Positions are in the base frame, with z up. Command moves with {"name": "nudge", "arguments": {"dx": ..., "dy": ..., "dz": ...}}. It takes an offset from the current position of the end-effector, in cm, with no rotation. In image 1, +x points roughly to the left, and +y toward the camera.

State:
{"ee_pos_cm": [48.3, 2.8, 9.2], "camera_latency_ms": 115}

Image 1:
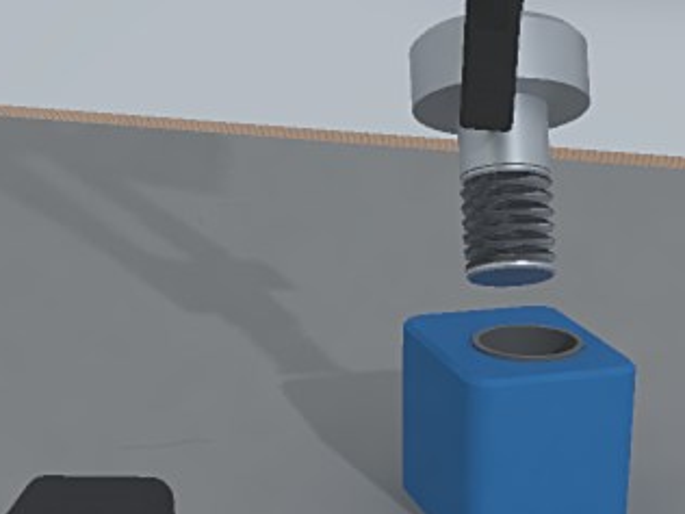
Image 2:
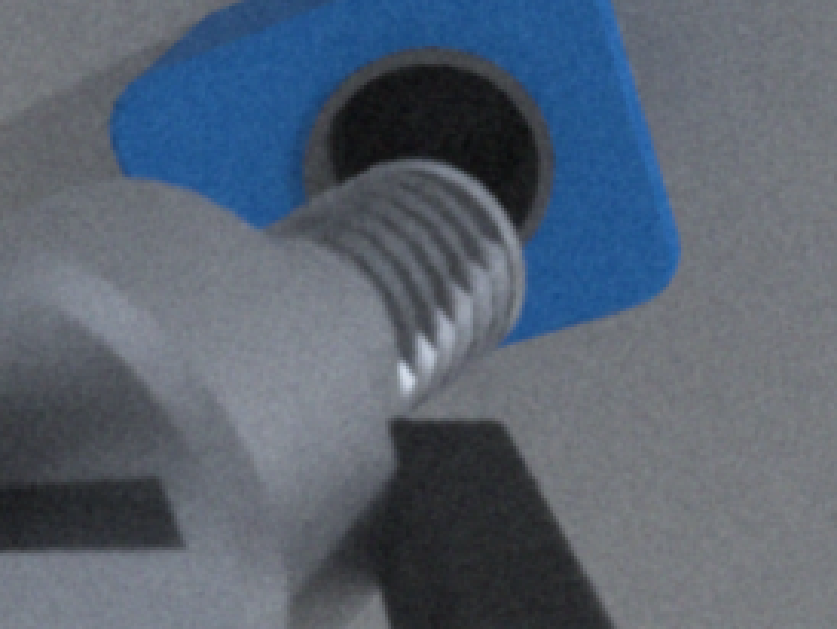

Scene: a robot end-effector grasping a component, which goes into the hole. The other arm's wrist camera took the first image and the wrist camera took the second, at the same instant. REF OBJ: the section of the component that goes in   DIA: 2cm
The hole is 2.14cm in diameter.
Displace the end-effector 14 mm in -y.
{"name": "nudge", "arguments": {"dx": 0.0, "dy": -1.4, "dz": 0.0}}
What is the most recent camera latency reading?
115 ms
